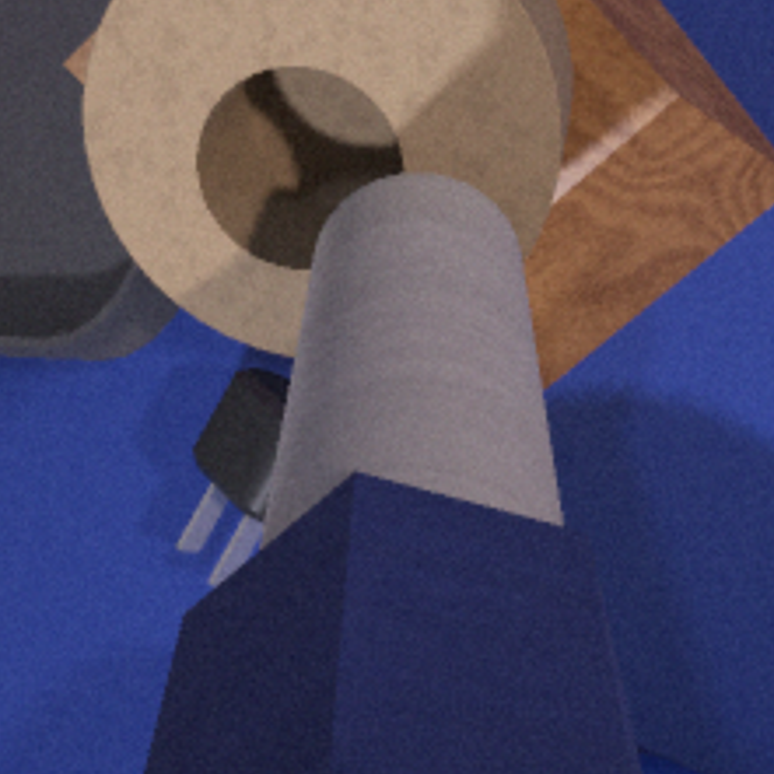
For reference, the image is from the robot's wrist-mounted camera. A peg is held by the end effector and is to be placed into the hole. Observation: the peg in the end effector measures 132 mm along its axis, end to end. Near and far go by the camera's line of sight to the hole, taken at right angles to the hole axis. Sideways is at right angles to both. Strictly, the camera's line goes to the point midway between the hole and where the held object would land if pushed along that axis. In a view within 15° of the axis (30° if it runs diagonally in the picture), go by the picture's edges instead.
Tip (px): (417, 270)
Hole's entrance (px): (299, 169)
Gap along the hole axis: 4 mm
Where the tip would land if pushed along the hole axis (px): (422, 259)
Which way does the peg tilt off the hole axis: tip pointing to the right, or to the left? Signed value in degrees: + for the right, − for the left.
-9.3
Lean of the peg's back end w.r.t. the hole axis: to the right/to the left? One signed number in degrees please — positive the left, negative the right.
-9.3
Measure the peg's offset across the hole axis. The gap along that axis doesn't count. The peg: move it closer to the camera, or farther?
Closer
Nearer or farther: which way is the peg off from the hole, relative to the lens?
Farther
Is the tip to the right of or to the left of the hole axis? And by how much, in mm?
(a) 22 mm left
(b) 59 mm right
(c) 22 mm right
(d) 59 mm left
c
